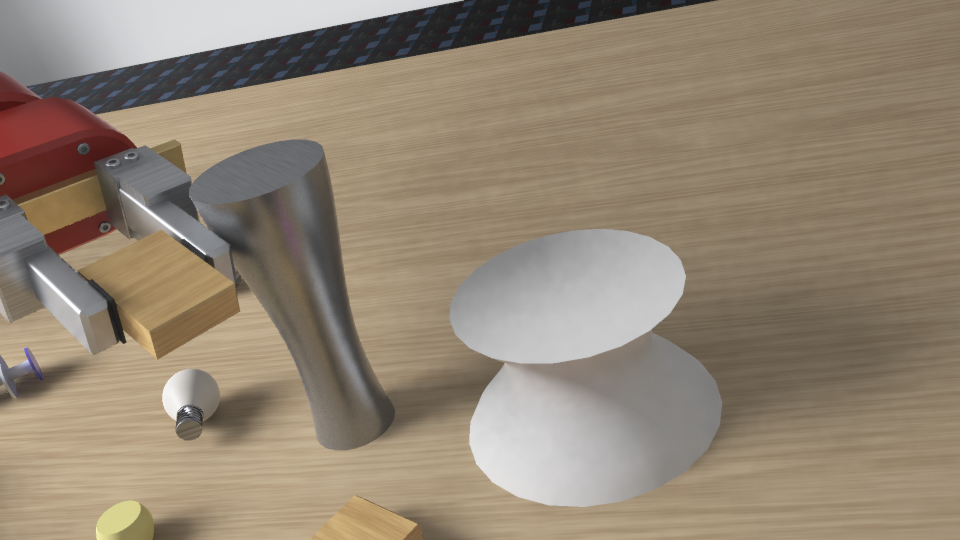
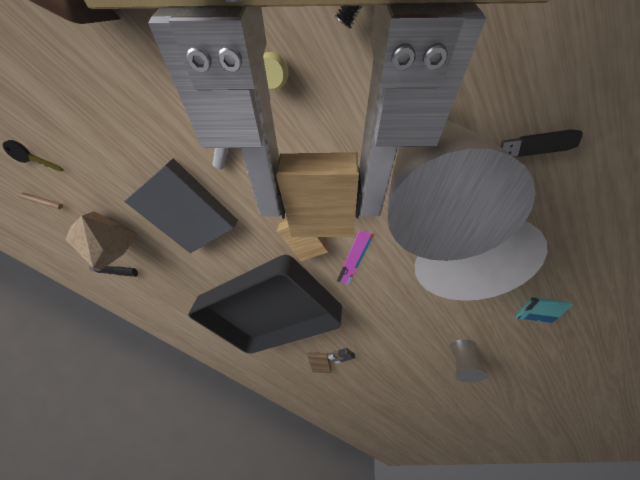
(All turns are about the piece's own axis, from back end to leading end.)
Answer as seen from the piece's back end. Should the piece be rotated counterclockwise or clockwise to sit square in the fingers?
Counterclockwise
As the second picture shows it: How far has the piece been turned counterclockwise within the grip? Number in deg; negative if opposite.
-2
